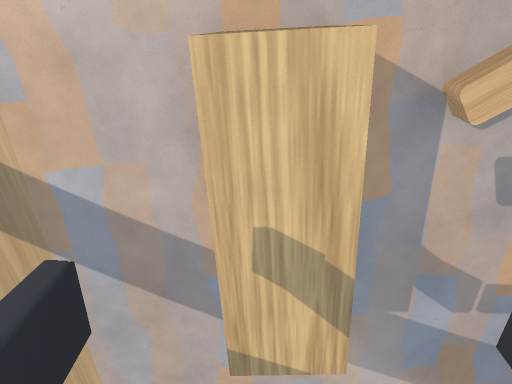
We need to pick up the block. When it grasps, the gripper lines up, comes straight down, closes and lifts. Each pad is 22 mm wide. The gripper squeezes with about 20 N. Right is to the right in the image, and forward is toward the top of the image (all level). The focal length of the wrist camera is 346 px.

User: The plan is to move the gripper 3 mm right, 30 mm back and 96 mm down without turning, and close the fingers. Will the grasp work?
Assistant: Yes

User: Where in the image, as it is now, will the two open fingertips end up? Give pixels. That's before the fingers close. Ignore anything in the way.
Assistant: (186, 213) and (380, 220)

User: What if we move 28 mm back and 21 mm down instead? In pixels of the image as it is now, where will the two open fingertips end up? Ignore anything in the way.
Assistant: (131, 318) and (442, 329)

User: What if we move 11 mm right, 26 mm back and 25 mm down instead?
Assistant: (167, 306) and (472, 317)

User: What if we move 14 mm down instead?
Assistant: (107, 262) and (477, 275)
